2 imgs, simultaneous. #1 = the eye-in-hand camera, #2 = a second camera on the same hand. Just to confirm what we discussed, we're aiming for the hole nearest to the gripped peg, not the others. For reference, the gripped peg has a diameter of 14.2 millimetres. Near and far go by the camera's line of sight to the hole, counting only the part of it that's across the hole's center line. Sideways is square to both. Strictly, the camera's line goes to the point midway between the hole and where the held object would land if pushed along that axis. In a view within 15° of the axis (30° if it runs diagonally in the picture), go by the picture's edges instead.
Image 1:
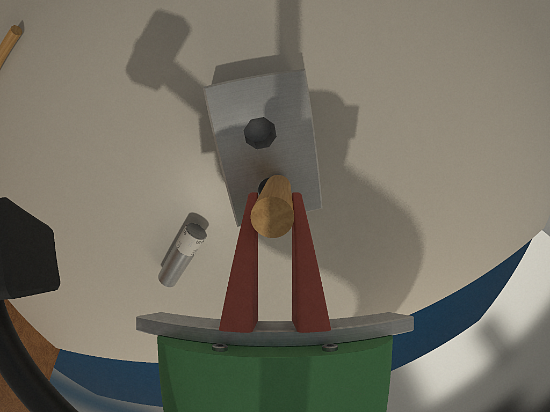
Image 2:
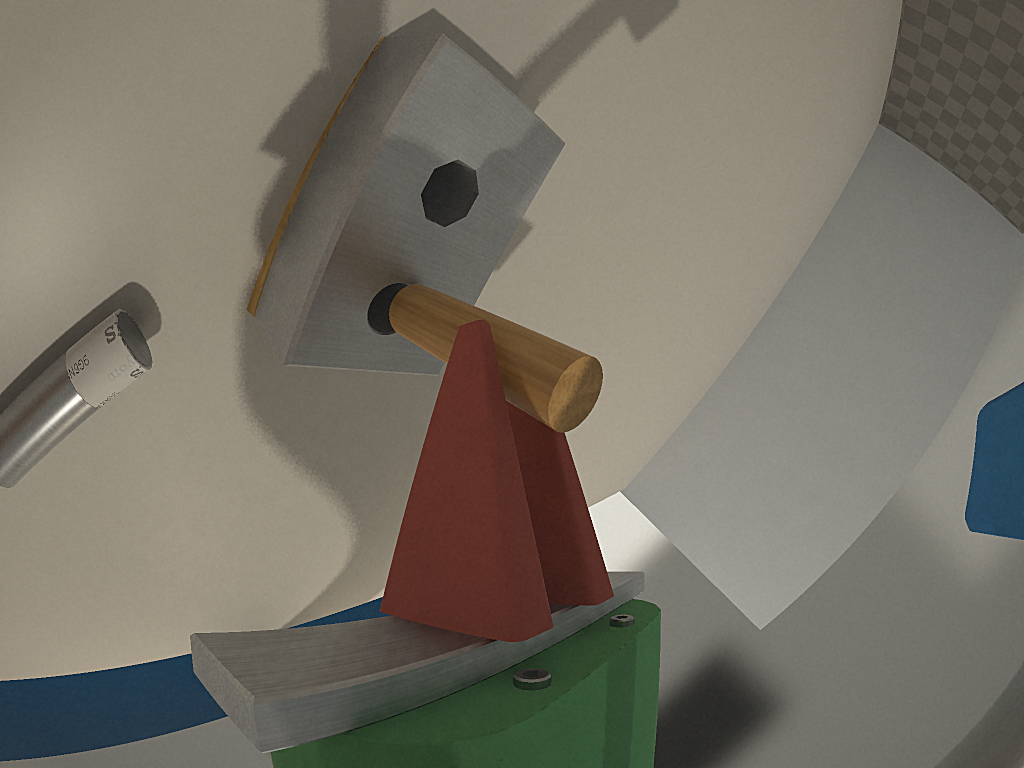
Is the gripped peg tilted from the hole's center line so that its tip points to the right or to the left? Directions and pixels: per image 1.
right

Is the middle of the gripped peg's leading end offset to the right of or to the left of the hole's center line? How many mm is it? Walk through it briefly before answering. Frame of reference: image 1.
Tip at [278, 187], hole at [270, 189]
Gap along the axis ≈ 2.9 mm
Pushed straight in, it lands at [277, 185]
Its miss has a component of 7.5 px to the right
Scale that way ≈ 1.75 px/mm
Offset = 7.5 / 1.75 = 4.3 mm
So: right, 4.3 mm

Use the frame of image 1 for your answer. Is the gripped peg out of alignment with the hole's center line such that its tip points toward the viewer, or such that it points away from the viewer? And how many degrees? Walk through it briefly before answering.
Tip at [278, 187]
50 mm back along its center line: [273, 213]
If it were straight, that would be at [298, 234]
The difference has a component of 26.4 px toward the viewer
At about 2.42 px/mm, that's 26.4 / 2.42 = 10.9 mm
Its tail end leans asin(10.9 / 50) = 13° that way, so its tip points away from the viewer
So: away, 13°

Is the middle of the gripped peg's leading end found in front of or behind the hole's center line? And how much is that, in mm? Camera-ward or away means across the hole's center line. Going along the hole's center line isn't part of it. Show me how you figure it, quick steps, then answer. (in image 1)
Image 1: tip at [278, 187], hole at [270, 189]
Image 2: tip at [413, 310], hole at [393, 309]
Let g be the gap along the axis, d the offset away from image 1's camera, and s the offset to the right in image 1
s ≈ 4.3 mm
In image 1 it looks -0.1 mm out along the axis: 0.37 g + 0.93 d - 0.04 s = -0.1
In image 2 it looks 4.2 mm out along the axis: 0.68 g + 0.4 d + 0.61 s = 4.2
Solving: g = 3.0 mm, d = -1.1 mm
So: in front, 1.1 mm

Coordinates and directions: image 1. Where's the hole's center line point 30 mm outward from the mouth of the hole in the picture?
[278, 213]

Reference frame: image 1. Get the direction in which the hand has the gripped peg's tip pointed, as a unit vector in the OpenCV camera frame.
[0.05, -0.26, 0.96]

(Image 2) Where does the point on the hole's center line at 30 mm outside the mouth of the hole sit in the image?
[463, 372]

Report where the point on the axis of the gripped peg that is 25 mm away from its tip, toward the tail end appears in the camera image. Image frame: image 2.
[470, 339]

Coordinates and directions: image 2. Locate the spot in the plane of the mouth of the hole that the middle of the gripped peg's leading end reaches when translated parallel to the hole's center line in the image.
[407, 305]
